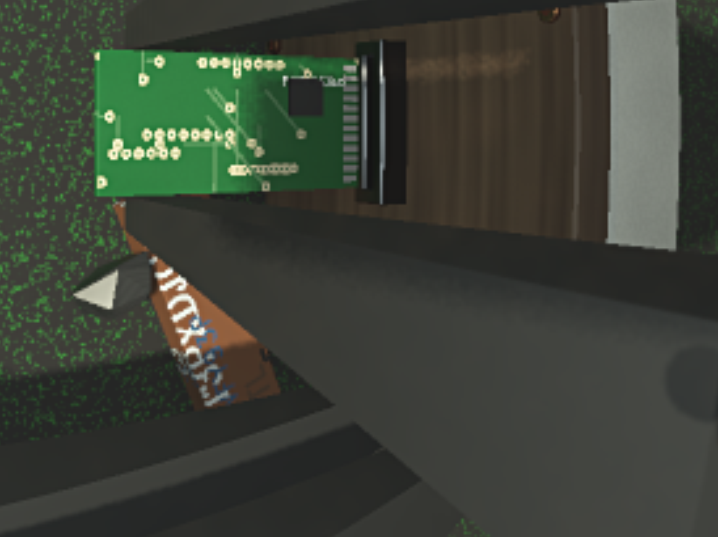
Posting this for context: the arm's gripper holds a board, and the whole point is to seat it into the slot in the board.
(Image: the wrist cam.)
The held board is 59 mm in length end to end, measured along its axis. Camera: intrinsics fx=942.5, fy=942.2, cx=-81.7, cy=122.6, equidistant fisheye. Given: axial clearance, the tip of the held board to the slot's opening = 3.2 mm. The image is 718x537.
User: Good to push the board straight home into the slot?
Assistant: Yes. It's lined up and straight, so guide it straight in.
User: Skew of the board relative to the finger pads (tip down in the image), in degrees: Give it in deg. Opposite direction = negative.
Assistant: 0
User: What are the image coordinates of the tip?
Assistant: (356, 123)
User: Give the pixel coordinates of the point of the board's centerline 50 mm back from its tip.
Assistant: (139, 123)
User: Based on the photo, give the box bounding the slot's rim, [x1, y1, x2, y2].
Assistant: [364, 56, 371, 188]
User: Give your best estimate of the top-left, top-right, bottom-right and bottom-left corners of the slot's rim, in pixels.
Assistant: (364, 57), (371, 56), (371, 188), (364, 187)
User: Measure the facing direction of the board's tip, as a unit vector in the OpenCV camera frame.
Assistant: [0.98, 0.00, 0.22]
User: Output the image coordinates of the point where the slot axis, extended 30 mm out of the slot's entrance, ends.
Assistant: (248, 122)
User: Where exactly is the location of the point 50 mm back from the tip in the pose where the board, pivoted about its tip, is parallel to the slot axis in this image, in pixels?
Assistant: (139, 123)
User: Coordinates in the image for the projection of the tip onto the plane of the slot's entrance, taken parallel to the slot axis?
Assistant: (368, 123)
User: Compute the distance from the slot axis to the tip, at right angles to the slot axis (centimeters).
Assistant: 0.02 cm
